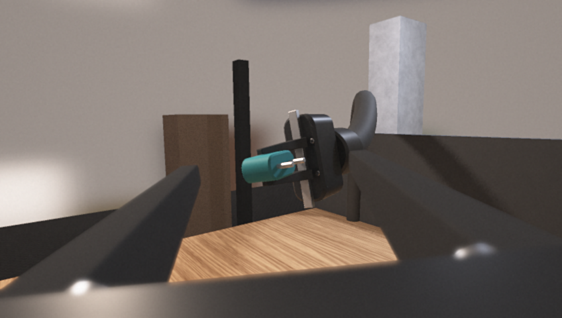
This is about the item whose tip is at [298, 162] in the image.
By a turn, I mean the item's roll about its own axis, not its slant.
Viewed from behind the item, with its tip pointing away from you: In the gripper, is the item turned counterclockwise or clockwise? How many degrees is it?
3 degrees clockwise
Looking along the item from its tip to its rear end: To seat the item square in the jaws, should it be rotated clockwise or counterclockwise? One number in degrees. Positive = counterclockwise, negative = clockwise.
-3
